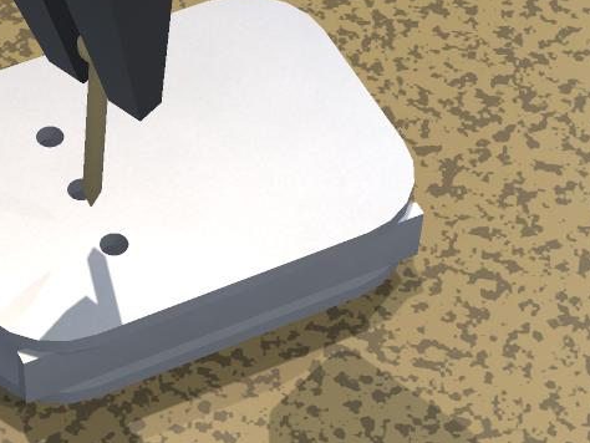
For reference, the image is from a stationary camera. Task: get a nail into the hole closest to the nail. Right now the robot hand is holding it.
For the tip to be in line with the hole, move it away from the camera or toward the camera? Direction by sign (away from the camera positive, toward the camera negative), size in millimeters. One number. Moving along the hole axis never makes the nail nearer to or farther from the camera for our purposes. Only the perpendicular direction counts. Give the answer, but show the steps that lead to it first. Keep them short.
Tip at (91, 205), hole at (114, 244)
Gap along the axis ≈ 8.2 mm
Pushed straight in, it lands at (91, 234)
Its miss has a component of 10.6 px away from the camera
Scale that way ≈ 4.29 px/mm
Offset = 10.6 / 4.29 = 2.5 mm
Final answer: -2.5

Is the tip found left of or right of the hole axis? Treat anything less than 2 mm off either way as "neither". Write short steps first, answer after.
Tip at (91, 205), hole at (114, 244)
Gap along the axis ≈ 8.2 mm
Pushed straight in, it lands at (91, 234)
Its miss has a component of 22.0 px left
Scale that way ≈ 5.52 px/mm
Offset = 22.0 / 5.52 = 4.0 mm
Final answer: left

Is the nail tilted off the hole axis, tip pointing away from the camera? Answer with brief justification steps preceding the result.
If it were straight, the nail would be seen about 40° from end-on
It's seen about 35° from end-on
Its tail end leans 40 - 35 = 5° toward the camera, so its tip points away from the camera
Final answer: yes

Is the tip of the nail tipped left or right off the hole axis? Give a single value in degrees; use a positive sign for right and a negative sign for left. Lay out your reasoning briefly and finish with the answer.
Tip at (91, 205)
30 mm back along its center line: (97, 103)
If it were straight, that would be at (88, 90)
The difference has a component of 8.7 px right
At about 5.97 px/mm, that's 8.7 / 5.97 = 1.5 mm
Its tail end leans asin(1.5 / 30) = 3° that way, so its tip points left
Final answer: -3

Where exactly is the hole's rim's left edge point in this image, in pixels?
(99, 244)

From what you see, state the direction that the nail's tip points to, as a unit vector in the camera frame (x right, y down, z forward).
[-0.08, 0.52, 0.85]

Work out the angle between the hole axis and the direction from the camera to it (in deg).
39 degrees

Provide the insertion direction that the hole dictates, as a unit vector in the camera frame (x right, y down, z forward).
[-0.03, 0.60, 0.80]
